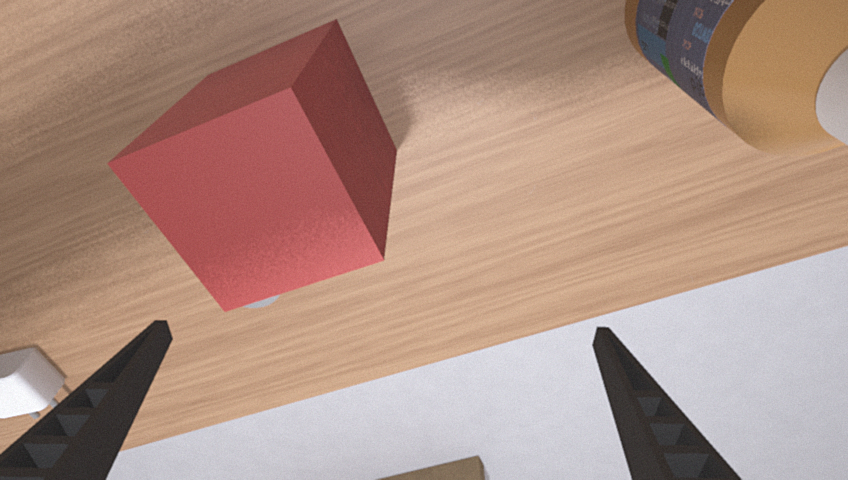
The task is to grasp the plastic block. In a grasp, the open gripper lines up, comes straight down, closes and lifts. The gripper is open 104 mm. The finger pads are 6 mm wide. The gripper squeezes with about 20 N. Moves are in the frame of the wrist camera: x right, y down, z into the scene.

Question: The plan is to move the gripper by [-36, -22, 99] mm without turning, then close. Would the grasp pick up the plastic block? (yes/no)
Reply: no
